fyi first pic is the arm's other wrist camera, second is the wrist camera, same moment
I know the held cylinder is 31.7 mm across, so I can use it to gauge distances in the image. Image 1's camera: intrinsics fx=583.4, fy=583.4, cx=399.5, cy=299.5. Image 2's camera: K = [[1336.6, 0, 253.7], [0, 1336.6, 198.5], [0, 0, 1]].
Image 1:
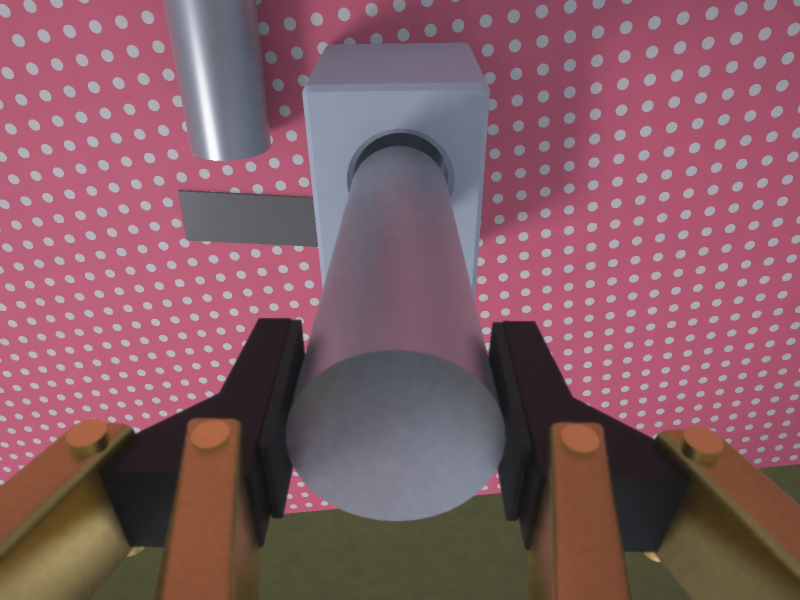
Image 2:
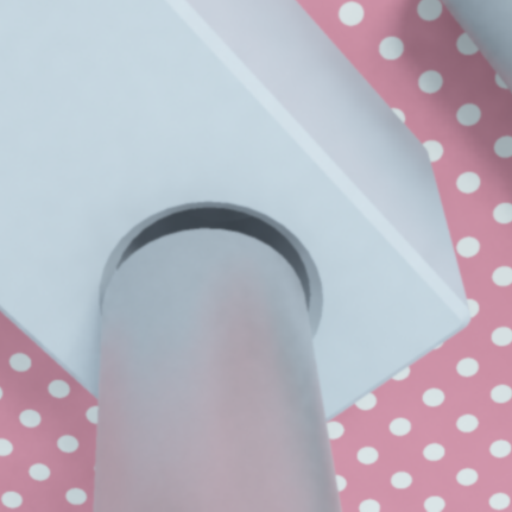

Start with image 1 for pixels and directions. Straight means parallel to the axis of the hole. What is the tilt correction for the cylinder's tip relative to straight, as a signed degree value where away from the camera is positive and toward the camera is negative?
-6.8°

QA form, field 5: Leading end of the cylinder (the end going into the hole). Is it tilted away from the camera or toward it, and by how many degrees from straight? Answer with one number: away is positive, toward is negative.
6.8°

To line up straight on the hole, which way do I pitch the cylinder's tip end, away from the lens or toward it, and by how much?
Toward the lens, 6.8°

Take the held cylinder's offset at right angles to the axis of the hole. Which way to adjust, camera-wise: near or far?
Near.
